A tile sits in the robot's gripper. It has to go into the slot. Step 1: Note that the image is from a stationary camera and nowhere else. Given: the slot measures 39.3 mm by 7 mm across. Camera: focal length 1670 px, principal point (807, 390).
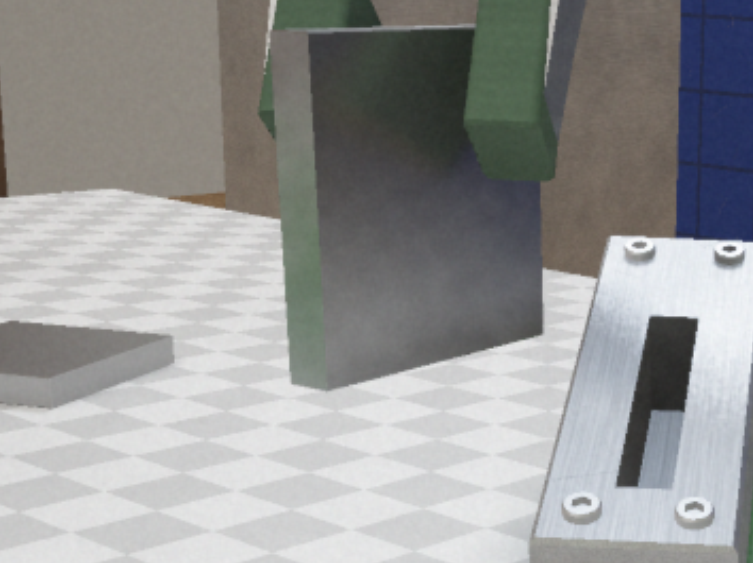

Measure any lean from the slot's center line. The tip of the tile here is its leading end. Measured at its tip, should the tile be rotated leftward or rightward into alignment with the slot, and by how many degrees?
Rightward, 2°

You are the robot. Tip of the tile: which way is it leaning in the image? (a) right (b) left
b

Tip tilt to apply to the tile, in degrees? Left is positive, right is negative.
-2°

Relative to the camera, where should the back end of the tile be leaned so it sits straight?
Toward the camera

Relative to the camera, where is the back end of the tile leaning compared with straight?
Away from the camera

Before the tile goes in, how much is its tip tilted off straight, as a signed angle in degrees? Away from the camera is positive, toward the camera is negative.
-20°

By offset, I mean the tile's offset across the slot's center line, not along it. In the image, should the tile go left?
No

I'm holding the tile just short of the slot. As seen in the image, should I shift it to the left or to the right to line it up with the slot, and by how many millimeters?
To the right, 29 mm

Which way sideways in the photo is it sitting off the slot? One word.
left
